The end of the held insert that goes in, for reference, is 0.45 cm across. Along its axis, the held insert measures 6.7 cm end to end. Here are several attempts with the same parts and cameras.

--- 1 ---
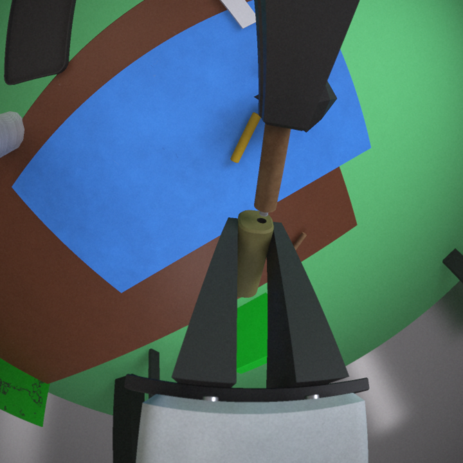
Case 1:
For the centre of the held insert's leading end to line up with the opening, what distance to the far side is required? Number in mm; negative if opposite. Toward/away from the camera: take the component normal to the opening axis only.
1.4

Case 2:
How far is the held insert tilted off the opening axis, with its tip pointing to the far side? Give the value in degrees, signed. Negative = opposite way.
2.7

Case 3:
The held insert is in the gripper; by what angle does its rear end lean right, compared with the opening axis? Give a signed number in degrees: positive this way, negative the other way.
-1.3

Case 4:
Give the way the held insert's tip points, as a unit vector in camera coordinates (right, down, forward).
[-0.07, 0.78, 0.62]

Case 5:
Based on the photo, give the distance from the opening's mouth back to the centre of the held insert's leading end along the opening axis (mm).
5.0 mm

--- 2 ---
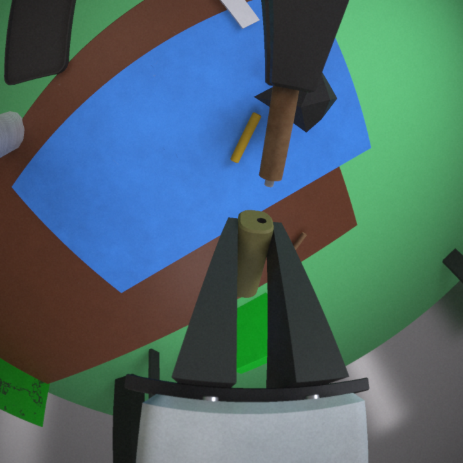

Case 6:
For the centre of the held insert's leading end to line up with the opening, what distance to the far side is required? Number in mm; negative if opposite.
0.0

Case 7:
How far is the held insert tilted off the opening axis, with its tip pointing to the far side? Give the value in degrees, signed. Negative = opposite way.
0.0

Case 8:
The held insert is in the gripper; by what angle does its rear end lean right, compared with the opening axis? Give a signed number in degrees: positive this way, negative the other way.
0.0

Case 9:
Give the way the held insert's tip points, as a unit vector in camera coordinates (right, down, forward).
[-0.10, 0.80, 0.59]

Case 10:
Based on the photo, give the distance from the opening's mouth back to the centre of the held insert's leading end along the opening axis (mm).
20.8 mm

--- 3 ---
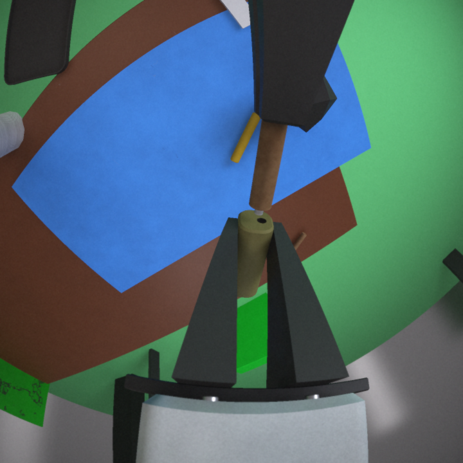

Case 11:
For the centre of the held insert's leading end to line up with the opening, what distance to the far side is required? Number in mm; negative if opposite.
3.3

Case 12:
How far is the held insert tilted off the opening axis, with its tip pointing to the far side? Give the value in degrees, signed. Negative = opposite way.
0.0

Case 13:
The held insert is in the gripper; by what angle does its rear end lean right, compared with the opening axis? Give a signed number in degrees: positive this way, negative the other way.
0.0

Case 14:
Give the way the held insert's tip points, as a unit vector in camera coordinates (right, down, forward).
[-0.10, 0.80, 0.59]

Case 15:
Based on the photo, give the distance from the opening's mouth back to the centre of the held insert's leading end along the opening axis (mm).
6.1 mm

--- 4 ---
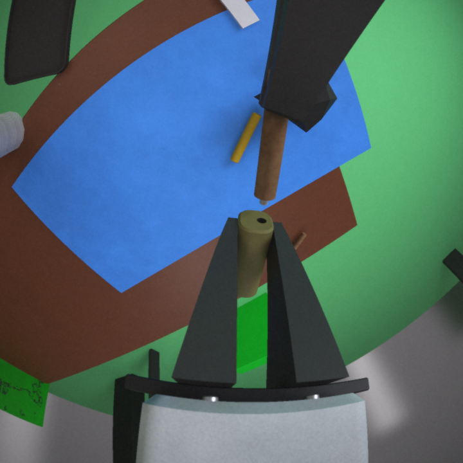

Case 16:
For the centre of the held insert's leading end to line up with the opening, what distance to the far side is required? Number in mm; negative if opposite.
-3.8

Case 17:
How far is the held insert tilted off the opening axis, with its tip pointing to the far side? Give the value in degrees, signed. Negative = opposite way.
1.3

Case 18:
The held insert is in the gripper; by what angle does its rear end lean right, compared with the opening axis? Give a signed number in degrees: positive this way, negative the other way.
-1.8

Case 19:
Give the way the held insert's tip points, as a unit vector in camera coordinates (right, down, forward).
[-0.07, 0.80, 0.60]

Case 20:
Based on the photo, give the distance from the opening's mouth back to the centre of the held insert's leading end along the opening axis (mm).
8.4 mm

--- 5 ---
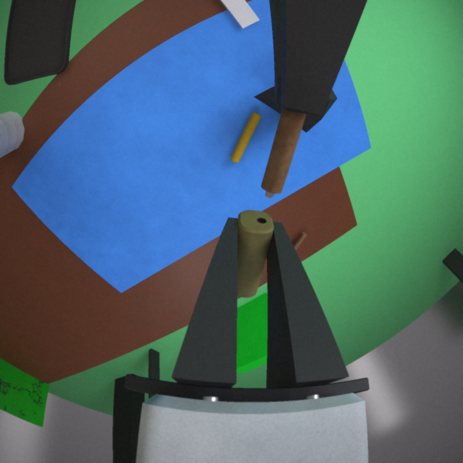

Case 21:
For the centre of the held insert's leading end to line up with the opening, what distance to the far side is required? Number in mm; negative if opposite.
-6.8

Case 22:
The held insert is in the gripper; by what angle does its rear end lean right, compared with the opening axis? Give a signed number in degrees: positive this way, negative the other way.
5.3

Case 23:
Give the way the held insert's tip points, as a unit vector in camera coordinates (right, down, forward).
[-0.19, 0.79, 0.58]

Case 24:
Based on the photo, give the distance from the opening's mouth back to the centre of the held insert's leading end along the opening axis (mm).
11.6 mm

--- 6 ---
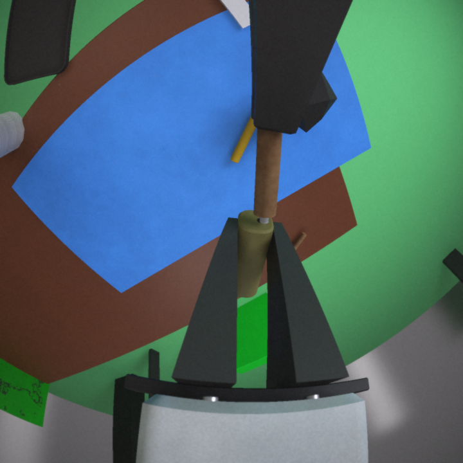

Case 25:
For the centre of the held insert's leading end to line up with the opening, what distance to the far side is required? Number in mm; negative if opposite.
4.9

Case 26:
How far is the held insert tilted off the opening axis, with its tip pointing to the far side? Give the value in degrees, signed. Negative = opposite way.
-6.1

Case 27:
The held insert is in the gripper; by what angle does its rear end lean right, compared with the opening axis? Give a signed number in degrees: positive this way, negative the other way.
-6.7

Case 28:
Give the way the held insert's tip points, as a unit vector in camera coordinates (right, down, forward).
[-0.01, 0.88, 0.48]

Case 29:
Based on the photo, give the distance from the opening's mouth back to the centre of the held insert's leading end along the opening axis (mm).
2.6 mm

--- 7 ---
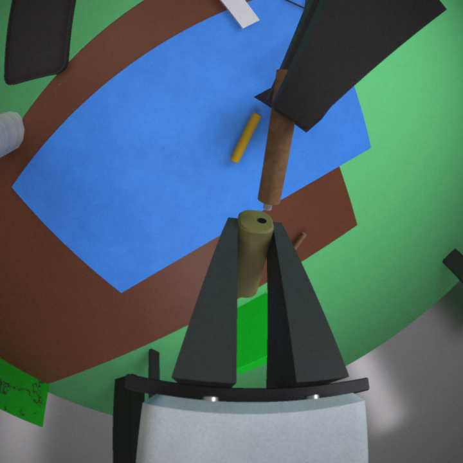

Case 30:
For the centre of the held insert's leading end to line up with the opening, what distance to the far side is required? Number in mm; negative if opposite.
1.8

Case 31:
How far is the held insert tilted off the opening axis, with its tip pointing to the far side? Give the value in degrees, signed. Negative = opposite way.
-4.4

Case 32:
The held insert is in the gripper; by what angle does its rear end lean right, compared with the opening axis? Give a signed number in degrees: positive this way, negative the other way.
-1.0

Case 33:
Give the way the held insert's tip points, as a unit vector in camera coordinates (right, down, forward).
[-0.10, 0.85, 0.52]

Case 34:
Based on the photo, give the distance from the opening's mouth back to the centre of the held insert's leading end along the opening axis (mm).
8.9 mm

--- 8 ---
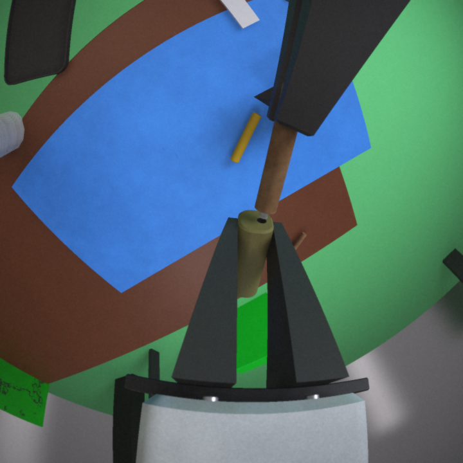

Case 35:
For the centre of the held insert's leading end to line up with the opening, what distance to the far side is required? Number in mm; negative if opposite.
1.4

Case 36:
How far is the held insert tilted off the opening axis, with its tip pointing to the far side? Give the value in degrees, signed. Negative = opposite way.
-5.3

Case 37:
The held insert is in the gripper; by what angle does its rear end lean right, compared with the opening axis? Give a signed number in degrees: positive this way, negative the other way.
3.0

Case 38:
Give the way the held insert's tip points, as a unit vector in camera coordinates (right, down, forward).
[-0.17, 0.84, 0.52]

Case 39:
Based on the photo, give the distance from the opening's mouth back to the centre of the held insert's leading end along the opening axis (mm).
3.3 mm
